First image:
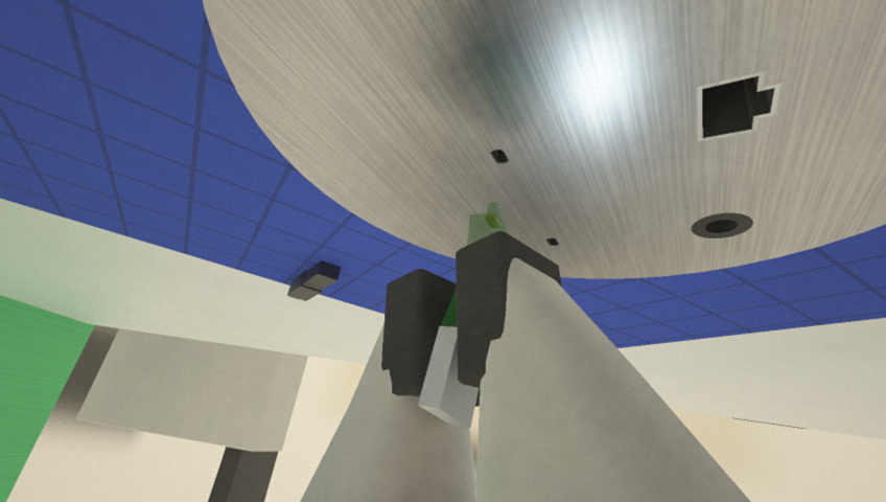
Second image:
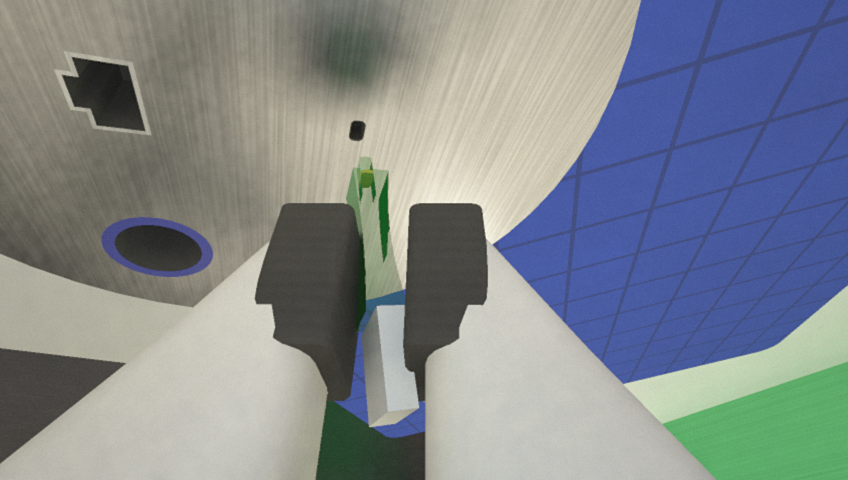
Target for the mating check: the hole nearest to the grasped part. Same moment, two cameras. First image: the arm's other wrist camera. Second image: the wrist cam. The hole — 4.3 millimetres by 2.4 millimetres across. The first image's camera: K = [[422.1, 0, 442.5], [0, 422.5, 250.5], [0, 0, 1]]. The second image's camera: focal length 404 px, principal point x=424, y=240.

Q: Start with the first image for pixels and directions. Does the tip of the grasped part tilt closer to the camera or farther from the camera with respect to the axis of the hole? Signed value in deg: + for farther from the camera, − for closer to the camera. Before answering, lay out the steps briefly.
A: If it were straight, the grasped part would be seen about 59° from end-on
It's seen about 53° from end-on
Its tail end leans 59 - 53 = 6° closer to the camera, so its tip points farther from the camera
=> 6

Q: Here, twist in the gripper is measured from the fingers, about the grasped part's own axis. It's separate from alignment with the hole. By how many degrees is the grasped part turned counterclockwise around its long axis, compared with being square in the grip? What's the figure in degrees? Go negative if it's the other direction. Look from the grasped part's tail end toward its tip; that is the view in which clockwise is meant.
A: -18

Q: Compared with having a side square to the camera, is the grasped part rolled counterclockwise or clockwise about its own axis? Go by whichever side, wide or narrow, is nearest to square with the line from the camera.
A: Counterclockwise

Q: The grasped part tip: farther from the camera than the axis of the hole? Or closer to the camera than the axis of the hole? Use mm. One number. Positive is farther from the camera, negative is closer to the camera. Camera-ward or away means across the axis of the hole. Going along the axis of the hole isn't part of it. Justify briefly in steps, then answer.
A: The first image: tip at x=495, y=207, hole at x=499, y=156
The second image: tip at x=364, y=164, hole at x=357, y=131
Let g be the gap along the axis, d the offset away from the first image's camera, and s the offset to the right in the first image
s ≈ 0.3 mm
In the first image it looks 10.1 mm out along the axis: 0.79 g + 0.61 d = 10.1
In the second image it looks 5.6 mm out along the axis: 0.58 g - 0.63 d - 0.51 s = 5.6
Solving: g = 11.6 mm, d = 1.5 mm
=> 1.5

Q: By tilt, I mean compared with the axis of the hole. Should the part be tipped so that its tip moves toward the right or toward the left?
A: Its tip should move toward the left.

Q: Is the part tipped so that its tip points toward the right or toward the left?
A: Its tip points toward the right.
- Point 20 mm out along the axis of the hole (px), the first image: x=490, y=241
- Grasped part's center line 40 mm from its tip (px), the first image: x=447, y=408
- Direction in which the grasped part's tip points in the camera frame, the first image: [0.25, -0.83, 0.50]
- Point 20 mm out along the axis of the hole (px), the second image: x=364, y=204
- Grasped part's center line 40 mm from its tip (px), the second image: x=390, y=407
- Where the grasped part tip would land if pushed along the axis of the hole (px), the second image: x=360, y=124
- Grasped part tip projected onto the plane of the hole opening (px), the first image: x=500, y=161

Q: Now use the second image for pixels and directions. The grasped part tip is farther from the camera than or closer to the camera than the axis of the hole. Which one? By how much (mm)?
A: Closer, 1.3 mm

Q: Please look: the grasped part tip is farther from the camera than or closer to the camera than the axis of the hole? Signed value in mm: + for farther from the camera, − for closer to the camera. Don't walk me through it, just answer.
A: -1.3

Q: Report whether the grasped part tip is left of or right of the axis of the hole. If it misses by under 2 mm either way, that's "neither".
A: neither

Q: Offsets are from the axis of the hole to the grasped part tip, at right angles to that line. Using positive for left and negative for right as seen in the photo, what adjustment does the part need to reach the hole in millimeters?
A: +0.7 mm
